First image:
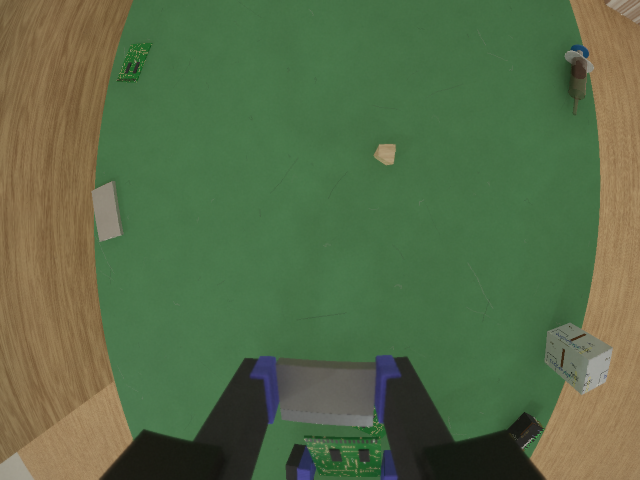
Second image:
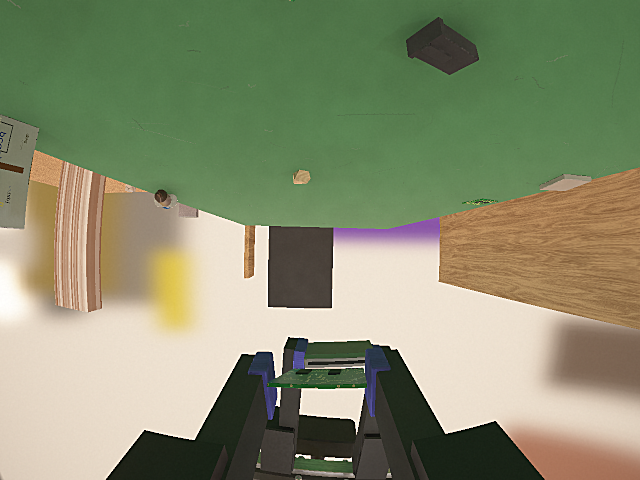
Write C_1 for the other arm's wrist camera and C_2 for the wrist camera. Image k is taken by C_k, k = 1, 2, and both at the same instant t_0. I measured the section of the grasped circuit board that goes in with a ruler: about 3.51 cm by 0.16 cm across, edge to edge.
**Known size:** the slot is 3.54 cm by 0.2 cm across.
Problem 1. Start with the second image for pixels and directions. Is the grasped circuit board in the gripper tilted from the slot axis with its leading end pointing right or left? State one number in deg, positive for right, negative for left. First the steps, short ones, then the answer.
Leading end at (328, 370)
30 mm back along its center line: (322, 378)
If it were straight, that would be at (327, 396)
The difference has a component of 5.4 px left
At about 2.46 px/mm, that's 5.4 / 2.46 = 2.2 mm
Its back end leans asin(2.2 / 30) = 4° that way, so its leading end points right
Answer: 4
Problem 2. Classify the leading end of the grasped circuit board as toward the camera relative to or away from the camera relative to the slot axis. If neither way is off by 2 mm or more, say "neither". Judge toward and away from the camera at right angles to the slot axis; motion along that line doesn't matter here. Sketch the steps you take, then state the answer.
The second image: leading end at (328, 370), slot at (340, 362)
The first image: leading end at (341, 438), slot at (327, 420)
Let g be the gap along the axis, d the offset away from the second image's camera, and s the offset to the right in the second image
s ≈ -6.2 mm
In the second image it looks 3.3 mm out along the axis: 0.36 g + 0.93 d + 0.05 s = 3.3
In the first image it looks 8.7 mm out along the axis: 0.74 g + 0.66 d - 0.11 s = 8.7
Solving: g = 11.3 mm, d = -0.5 mm
Answer: neither
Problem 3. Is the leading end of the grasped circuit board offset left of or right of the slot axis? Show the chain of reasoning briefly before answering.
Leading end at (328, 370), slot at (340, 362)
Gap along the axis ≈ 11.2 mm
Pushed straight in, it lands at (328, 362)
Its miss has a component of 11.5 px left
Scale that way ≈ 1.86 px/mm
Offset = 11.5 / 1.86 = 6.2 mm
Answer: left
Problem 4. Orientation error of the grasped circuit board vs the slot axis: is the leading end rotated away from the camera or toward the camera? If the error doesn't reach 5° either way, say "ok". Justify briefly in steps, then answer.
Leading end at (328, 370)
30 mm back along its center line: (322, 378)
If it were straight, that would be at (327, 396)
The difference has a component of 17.0 px toward the camera
At about 2.11 px/mm, that's 17.0 / 2.11 = 8.1 mm
Its back end leans asin(8.1 / 30) = 16° that way, so its leading end points away from the camera
Answer: away
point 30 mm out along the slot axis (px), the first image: (328, 462)
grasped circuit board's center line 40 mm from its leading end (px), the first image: (348, 470)
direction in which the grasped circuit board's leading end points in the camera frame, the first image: [-0.13, -0.93, -0.34]
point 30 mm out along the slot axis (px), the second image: (342, 386)
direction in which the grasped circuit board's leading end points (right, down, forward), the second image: [0.10, 0.34, 0.94]
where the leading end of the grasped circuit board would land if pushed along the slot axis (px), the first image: (341, 421)
